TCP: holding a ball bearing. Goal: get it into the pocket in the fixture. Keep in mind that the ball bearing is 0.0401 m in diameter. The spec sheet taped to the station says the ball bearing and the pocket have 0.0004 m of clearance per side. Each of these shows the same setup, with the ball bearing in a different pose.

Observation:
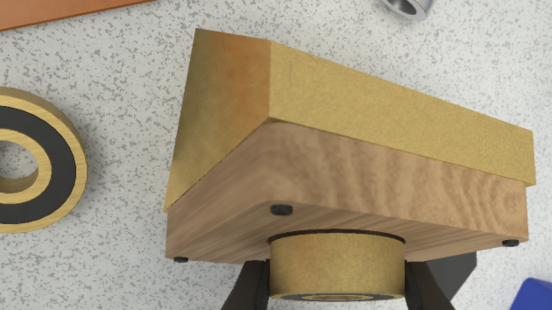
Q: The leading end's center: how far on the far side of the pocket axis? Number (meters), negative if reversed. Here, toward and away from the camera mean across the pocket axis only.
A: 0.0000
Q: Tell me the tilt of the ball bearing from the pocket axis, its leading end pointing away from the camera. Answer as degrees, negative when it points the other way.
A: 0.0
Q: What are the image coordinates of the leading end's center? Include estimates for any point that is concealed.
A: (337, 246)

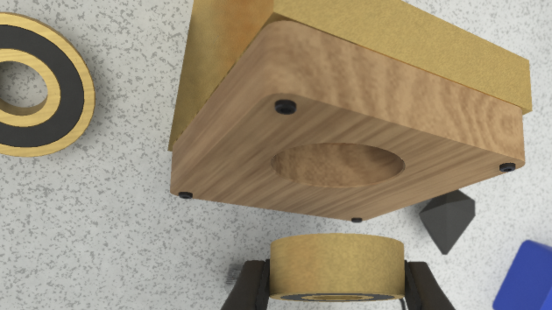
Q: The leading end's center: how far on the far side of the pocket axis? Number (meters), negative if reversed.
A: 0.0000
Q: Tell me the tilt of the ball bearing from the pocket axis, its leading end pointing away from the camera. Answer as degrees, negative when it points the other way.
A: 0.0
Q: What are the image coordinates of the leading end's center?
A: (337, 246)

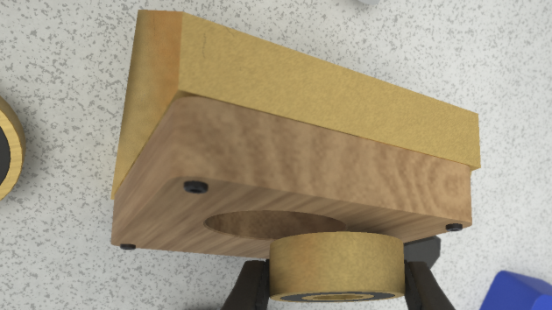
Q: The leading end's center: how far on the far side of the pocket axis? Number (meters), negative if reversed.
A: 0.0017
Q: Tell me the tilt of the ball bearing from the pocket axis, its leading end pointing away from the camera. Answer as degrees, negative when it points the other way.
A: 0.8
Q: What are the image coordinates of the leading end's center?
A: (336, 246)

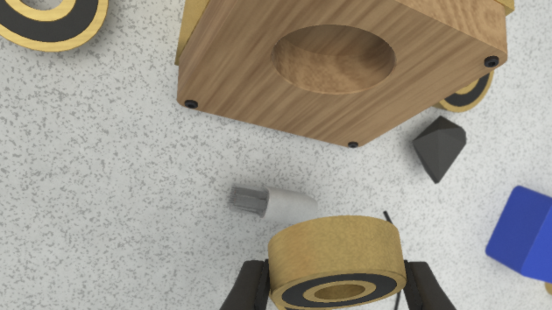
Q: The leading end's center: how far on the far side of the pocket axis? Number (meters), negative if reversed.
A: -0.0035
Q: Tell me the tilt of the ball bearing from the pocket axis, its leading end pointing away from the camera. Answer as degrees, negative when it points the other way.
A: 10.6
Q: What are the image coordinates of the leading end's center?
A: (334, 243)

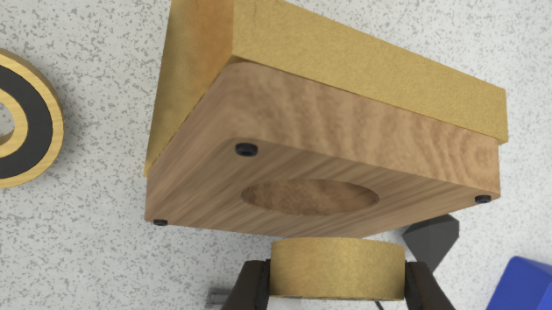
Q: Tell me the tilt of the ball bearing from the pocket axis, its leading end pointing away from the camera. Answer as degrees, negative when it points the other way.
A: -2.7
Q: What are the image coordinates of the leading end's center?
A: (338, 247)

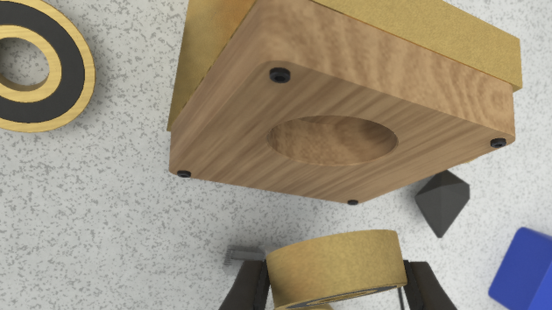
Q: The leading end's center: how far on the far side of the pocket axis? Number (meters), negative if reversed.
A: -0.0023
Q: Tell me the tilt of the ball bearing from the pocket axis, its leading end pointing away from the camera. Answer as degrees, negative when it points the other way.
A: -0.8
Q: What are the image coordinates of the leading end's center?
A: (332, 246)

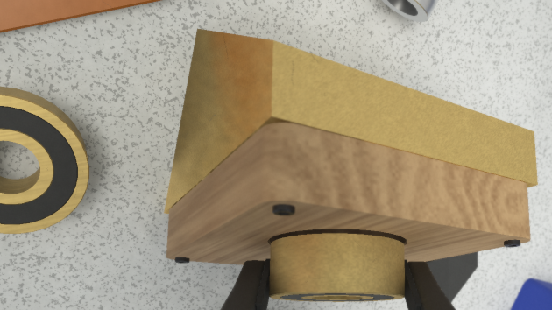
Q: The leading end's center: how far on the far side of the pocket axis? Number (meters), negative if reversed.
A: 0.0001
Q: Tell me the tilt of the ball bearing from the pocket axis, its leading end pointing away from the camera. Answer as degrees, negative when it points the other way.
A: -0.3
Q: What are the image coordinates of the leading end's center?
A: (337, 246)
